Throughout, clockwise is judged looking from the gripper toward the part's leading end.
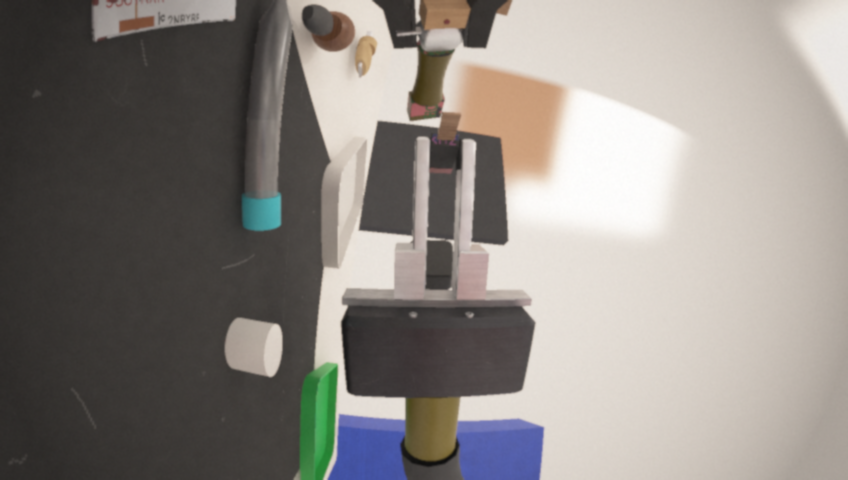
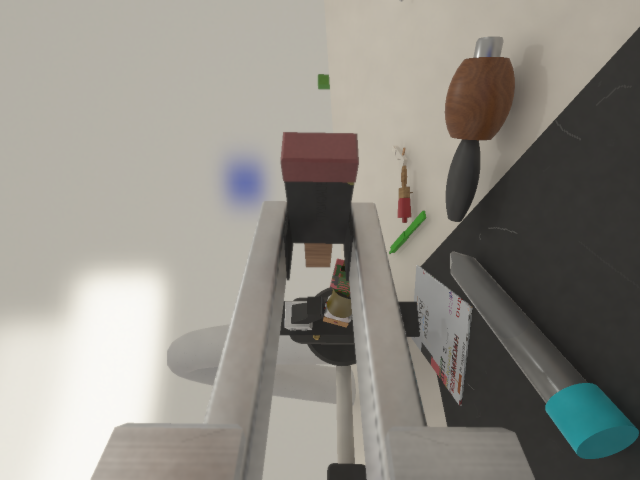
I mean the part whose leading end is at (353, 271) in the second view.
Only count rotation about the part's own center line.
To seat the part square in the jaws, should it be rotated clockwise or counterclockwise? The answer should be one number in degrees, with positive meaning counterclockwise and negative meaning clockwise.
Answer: -13

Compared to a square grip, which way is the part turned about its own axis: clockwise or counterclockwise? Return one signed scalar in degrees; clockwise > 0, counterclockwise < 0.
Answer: -13
